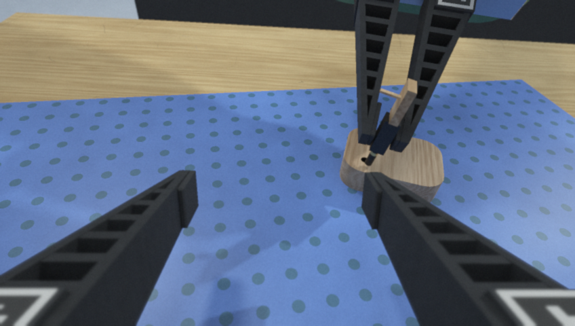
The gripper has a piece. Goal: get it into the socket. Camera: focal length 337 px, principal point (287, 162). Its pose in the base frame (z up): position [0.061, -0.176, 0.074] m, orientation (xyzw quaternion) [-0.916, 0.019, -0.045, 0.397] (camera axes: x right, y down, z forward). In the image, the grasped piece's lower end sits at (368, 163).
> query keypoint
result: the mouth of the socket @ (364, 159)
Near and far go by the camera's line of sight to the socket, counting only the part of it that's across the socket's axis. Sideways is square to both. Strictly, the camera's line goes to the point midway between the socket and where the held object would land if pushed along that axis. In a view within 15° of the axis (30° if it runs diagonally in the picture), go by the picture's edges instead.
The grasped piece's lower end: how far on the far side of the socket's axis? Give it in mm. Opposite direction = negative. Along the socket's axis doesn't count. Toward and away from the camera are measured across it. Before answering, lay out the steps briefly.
Lower end at (368, 163), socket at (364, 159)
Gap along the axis ≈ 1.7 mm
Pushed straight in, it lands at (367, 166)
Its miss has a component of 5.3 px nearer to the camera
Scale that way ≈ 1.33 px/mm
Offset = 5.3 / 1.33 = 4.0 mm
Answer: -4.0
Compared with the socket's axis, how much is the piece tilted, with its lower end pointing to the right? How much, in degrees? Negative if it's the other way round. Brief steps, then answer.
Lower end at (368, 163)
30 mm back along its center line: (396, 114)
If it were straight, that would be at (384, 111)
The difference has a component of 12.0 px to the right
At about 2.47 px/mm, that's 12.0 / 2.47 = 4.9 mm
Its back end leans asin(4.9 / 30) = 9° that way, so its lower end points to the left
Answer: -9
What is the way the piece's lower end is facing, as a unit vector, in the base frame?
[-0.15, 0.06, -0.99]
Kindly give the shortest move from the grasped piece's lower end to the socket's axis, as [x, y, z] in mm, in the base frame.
[0.0, 4.4, 0.0]
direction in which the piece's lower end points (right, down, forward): [-0.22, 0.68, 0.70]
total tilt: 9°
